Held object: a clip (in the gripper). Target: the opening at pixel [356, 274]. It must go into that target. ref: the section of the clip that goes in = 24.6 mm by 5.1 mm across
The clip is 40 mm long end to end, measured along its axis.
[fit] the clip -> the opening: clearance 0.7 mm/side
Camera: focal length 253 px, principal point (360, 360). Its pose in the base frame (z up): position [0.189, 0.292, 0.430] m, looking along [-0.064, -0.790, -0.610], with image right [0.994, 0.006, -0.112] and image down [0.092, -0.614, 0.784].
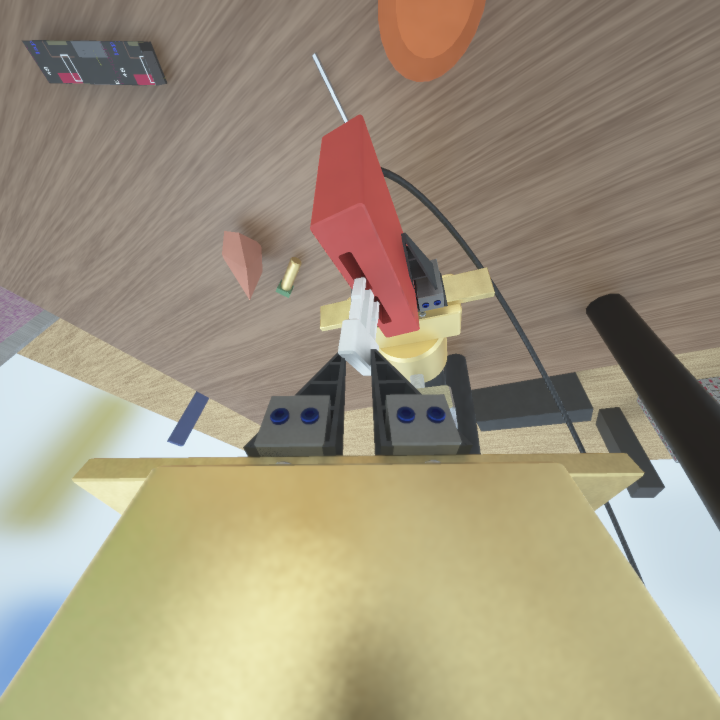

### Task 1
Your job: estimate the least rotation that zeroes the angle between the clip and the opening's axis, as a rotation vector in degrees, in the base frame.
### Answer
[-5, 7, 2]
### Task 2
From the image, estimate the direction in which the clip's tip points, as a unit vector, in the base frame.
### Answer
[0.01, 0.28, -0.96]
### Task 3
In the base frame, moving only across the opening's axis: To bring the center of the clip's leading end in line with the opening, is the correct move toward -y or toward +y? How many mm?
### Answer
+y, 9.7 mm
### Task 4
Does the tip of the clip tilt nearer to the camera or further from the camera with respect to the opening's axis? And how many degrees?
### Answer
nearer, 5°
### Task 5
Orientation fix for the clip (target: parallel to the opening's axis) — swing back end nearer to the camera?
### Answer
yes
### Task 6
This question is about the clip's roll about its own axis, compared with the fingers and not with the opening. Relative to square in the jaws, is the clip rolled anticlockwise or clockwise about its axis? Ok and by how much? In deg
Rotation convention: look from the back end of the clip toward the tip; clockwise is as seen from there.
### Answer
anticlockwise, 23°
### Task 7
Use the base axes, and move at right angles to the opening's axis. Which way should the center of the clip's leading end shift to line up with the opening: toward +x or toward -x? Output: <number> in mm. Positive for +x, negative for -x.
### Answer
-5.2
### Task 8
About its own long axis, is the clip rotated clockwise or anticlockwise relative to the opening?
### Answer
clockwise
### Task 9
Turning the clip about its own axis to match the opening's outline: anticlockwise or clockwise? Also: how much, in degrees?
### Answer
anticlockwise, 2°
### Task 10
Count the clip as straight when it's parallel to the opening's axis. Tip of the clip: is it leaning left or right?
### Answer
Right.
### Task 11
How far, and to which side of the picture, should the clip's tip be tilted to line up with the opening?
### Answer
7° to the left
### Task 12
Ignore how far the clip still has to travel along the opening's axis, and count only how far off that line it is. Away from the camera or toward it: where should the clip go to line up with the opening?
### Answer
Toward it
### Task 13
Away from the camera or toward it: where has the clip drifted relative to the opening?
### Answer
Away from it
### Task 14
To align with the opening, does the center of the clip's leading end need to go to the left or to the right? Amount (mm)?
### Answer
left, 5.3 mm
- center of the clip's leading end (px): (367, 292)
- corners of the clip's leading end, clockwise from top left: (354, 279), (364, 277), (379, 304), (370, 305)
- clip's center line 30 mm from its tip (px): (360, 346)
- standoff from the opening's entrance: 2.4 mm
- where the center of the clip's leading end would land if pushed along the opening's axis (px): (367, 288)
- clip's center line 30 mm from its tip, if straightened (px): (368, 343)
